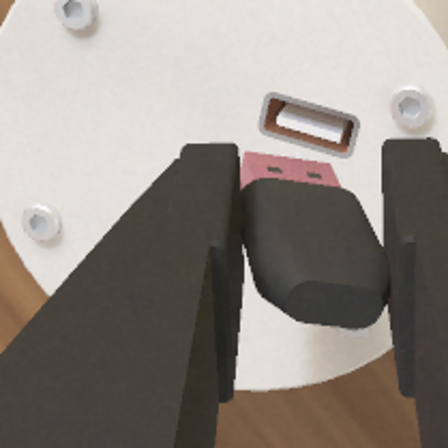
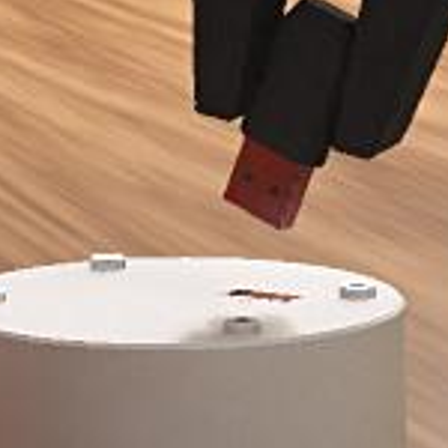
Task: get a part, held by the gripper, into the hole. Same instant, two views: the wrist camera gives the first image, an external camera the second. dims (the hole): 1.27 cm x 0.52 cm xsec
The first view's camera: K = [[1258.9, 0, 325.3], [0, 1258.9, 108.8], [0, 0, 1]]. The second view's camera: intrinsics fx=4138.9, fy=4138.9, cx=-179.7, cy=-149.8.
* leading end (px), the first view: (284, 171)
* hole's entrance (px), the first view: (308, 125)
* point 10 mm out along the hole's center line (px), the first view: (292, 149)
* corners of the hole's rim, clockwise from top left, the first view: (270, 96), (355, 121), (346, 154), (263, 129)
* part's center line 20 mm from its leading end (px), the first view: (308, 236)
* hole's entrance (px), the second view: (263, 295)
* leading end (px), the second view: (257, 213)
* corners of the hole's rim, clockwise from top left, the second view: (222, 294), (239, 289), (304, 296), (287, 301)
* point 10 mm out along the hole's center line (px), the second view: (262, 235)
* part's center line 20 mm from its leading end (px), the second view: (297, 104)
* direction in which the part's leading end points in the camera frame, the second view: [-0.30, 0.92, 0.25]
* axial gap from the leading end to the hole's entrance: 14.0 mm
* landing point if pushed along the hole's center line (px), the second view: (258, 297)
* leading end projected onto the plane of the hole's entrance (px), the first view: (307, 136)

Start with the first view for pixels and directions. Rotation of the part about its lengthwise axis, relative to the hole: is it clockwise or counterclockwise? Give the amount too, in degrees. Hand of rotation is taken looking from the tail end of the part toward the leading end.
0°

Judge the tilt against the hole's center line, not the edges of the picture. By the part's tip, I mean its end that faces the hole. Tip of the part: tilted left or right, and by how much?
Left by 22°

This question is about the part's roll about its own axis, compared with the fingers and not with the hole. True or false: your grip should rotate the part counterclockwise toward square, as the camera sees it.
True

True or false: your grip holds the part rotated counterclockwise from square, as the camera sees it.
False

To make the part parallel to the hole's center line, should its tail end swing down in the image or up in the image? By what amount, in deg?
1° up

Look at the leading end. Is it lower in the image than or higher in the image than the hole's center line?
lower

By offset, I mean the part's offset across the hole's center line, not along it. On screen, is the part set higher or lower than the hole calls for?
lower

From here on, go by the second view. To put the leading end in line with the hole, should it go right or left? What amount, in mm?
0.8 mm right

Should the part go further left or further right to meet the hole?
right
